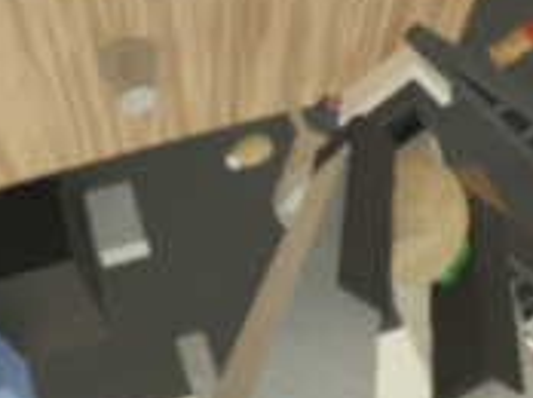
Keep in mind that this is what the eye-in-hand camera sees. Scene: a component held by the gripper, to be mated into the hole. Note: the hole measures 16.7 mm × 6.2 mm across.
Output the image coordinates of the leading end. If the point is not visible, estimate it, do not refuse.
(407, 158)

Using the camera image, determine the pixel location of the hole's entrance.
(393, 135)

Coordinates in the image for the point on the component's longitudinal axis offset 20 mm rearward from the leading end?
(412, 218)

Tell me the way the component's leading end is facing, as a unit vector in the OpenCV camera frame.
[0.00, -0.58, 0.81]

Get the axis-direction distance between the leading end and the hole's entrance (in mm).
7.4

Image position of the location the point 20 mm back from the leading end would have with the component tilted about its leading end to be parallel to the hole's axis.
(407, 223)

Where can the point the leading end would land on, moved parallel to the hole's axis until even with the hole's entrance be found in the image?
(407, 137)

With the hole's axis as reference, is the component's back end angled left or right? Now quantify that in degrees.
3 degrees right

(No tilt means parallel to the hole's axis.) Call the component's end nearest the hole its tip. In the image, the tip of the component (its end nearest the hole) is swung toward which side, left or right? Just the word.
left

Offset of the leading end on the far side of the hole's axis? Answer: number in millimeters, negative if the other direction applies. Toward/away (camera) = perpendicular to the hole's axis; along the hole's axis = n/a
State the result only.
0.5

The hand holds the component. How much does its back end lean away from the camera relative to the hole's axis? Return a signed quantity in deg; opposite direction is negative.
-4

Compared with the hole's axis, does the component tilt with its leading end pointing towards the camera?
No
